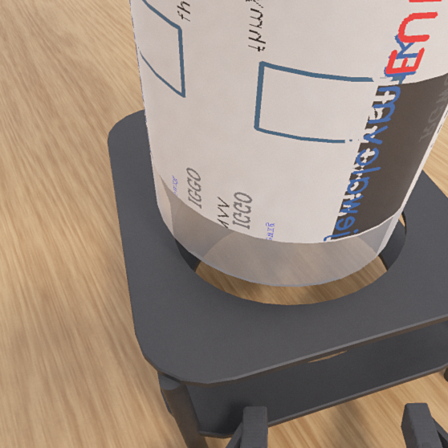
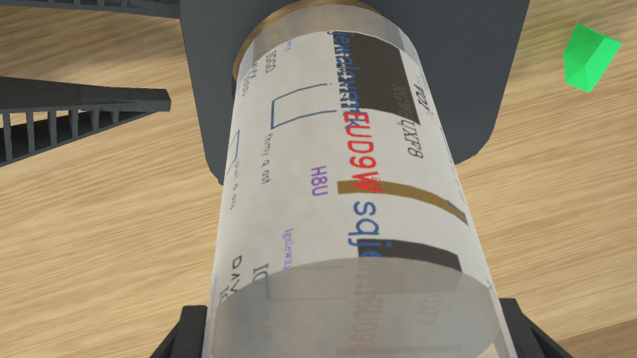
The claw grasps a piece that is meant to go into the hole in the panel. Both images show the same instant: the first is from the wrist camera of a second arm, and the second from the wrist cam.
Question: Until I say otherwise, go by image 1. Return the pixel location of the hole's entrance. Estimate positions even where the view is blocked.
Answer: (291, 215)
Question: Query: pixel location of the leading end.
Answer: (279, 195)
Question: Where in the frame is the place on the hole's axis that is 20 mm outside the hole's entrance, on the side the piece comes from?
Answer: (290, 152)
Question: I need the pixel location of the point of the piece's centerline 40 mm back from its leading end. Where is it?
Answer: (302, 47)
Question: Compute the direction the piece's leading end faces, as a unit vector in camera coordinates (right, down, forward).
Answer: [-0.16, 0.57, 0.81]
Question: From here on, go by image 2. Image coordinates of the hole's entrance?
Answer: (321, 85)
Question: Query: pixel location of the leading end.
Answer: (329, 87)
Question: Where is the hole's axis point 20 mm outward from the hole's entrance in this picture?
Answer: (333, 115)
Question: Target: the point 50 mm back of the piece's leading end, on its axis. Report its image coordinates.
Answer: (339, 195)
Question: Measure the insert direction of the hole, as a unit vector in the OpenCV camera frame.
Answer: [-0.18, -0.64, 0.75]
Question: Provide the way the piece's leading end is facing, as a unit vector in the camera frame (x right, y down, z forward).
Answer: [-0.04, -0.72, 0.69]
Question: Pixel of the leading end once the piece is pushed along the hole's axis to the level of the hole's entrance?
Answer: (325, 78)
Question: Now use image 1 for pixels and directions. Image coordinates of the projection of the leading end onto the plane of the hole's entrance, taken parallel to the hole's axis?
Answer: (280, 214)
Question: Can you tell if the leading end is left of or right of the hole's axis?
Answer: Left
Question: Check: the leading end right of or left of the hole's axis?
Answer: Left
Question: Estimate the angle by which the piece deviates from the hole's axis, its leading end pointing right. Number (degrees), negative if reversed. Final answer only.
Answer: -8
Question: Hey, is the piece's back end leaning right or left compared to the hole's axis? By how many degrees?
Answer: Right, 8°
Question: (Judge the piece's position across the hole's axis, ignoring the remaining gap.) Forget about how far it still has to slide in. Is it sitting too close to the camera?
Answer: No
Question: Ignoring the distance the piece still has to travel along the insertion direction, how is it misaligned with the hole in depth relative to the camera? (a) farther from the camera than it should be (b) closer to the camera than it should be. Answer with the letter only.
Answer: a
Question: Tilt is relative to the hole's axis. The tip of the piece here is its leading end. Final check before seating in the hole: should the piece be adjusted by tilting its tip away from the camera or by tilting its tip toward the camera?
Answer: It should be adjusted by tilting its tip 6° toward the camera.
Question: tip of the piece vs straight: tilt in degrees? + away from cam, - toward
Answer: +6°
